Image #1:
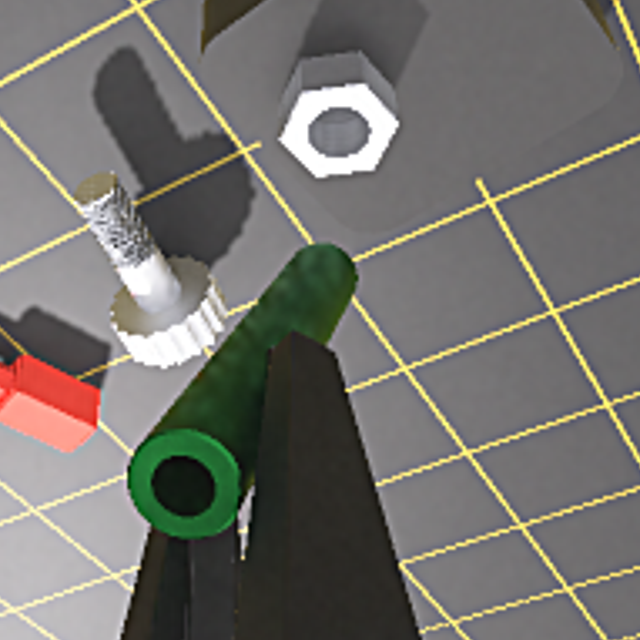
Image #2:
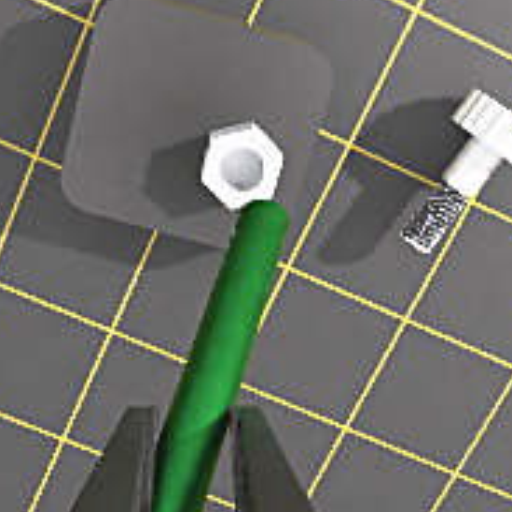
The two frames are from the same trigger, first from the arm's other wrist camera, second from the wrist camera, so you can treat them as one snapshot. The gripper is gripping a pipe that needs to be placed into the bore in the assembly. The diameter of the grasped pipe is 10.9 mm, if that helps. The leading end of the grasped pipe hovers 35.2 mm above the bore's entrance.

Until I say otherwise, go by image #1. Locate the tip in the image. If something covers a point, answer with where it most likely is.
[322, 277]

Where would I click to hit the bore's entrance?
[339, 133]

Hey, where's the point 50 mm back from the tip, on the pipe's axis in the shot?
[251, 384]

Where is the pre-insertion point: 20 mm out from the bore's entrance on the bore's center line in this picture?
[345, 207]

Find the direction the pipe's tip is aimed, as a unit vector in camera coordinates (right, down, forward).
[0.22, -0.29, 0.93]

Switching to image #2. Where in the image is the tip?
[264, 219]

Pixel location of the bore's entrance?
[242, 170]

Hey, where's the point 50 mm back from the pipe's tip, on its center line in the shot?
[203, 403]

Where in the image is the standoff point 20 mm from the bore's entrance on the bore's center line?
[245, 188]

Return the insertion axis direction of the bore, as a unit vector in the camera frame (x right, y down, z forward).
[-0.02, -0.35, 0.94]

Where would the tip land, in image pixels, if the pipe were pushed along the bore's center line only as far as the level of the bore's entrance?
[255, 181]

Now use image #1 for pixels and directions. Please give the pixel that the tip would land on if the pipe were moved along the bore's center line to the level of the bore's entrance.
[313, 138]

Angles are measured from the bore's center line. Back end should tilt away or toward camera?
away

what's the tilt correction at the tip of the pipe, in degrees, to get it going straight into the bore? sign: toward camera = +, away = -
+30°

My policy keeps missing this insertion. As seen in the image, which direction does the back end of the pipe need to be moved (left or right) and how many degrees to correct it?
Right, 9 degrees

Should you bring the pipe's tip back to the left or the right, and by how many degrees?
The left, 9°

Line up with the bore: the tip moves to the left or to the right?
right

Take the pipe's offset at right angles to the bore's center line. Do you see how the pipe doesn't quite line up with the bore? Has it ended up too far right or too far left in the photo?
It's ended up too far left.
